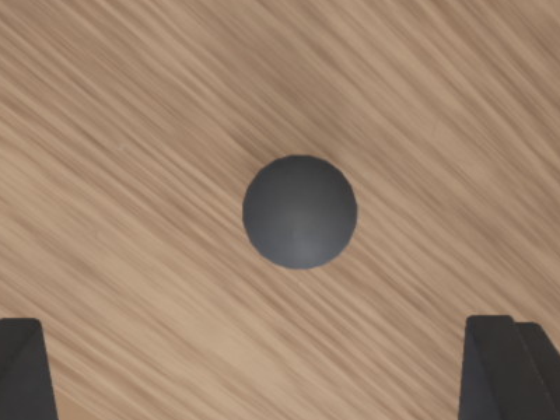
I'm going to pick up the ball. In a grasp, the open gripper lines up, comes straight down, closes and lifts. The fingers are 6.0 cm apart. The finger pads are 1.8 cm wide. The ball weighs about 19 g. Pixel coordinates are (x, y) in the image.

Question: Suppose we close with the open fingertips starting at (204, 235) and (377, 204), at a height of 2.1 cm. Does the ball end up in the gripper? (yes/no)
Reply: yes
